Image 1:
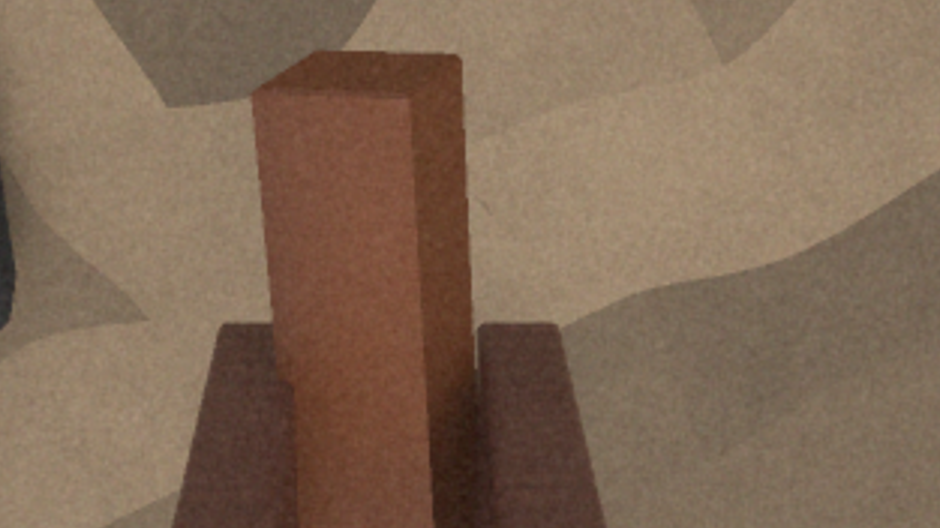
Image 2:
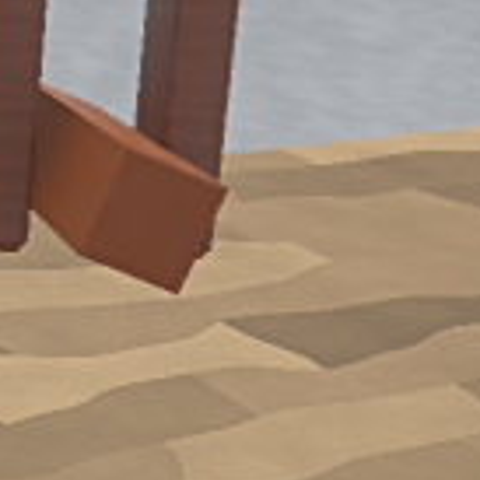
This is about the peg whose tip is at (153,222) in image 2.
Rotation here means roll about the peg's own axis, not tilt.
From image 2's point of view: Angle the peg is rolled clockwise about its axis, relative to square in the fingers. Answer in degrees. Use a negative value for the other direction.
+20
